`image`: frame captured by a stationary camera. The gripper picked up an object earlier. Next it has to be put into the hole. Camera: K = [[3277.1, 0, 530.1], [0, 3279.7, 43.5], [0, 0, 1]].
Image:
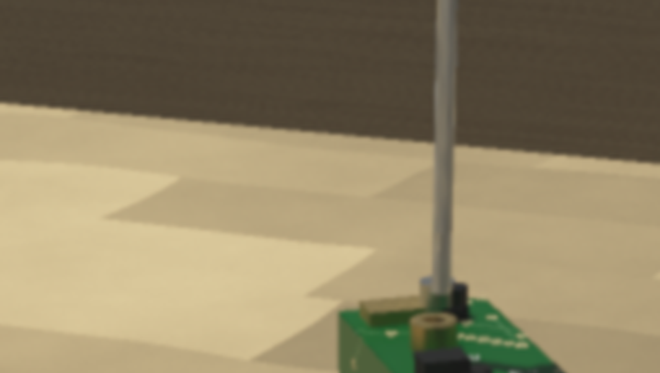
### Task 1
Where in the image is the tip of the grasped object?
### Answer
(441, 293)

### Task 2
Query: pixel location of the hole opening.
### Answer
(433, 318)

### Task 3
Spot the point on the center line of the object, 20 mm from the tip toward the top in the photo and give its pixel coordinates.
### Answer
(443, 169)

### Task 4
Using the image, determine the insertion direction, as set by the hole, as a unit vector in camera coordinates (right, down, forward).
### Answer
[0.01, 0.98, 0.21]

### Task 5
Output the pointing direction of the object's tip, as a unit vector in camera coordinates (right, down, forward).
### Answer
[-0.03, 0.98, 0.18]

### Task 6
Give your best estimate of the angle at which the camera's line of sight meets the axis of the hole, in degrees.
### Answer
73

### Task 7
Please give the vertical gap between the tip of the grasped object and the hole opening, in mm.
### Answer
5.7

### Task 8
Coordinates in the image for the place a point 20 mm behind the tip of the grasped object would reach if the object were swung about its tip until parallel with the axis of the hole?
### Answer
(439, 169)

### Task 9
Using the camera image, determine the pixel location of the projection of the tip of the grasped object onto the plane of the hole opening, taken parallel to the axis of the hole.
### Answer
(441, 327)

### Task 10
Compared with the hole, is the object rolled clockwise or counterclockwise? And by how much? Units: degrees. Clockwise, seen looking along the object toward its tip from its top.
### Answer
Unclear from this view: somewhere between 50° clockwise and 10° counterclockwise. A closer look or another angle would help.

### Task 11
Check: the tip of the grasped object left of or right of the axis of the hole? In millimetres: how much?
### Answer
1.3 mm right

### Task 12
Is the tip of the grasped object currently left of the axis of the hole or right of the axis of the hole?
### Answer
Right

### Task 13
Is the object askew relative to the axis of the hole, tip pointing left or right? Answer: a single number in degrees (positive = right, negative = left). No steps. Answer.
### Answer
-2

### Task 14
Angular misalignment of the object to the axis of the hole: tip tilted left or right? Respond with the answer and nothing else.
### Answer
Left

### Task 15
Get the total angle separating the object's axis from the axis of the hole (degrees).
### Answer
3
